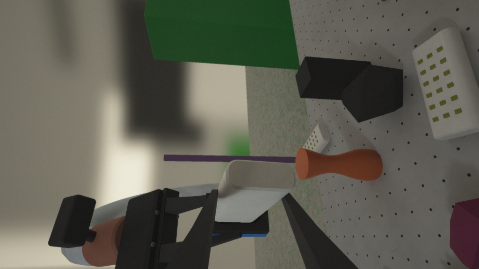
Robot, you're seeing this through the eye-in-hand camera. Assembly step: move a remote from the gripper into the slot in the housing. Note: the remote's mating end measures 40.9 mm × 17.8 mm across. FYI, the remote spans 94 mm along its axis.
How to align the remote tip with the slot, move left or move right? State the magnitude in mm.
Right, 2.8 mm
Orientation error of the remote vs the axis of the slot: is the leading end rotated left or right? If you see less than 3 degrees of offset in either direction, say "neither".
Left
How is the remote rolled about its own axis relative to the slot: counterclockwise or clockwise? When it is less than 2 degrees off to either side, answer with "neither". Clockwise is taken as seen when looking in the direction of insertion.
neither
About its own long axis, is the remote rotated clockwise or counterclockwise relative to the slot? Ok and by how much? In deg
0 degrees
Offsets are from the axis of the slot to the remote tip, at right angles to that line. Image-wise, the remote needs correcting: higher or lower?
Higher
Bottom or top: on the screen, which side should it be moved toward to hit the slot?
top
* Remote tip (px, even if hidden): (233, 211)
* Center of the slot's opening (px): (236, 211)
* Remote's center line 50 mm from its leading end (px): (245, 196)
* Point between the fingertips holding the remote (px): (248, 191)
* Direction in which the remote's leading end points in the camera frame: [-0.18, 0.51, 0.84]
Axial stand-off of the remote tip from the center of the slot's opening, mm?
Unclear when looking along the axis: roughly 0 to 21 mm. A look from the side would help.
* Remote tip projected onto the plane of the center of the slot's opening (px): (233, 213)
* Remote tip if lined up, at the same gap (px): (236, 209)
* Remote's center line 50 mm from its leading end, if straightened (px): (232, 195)
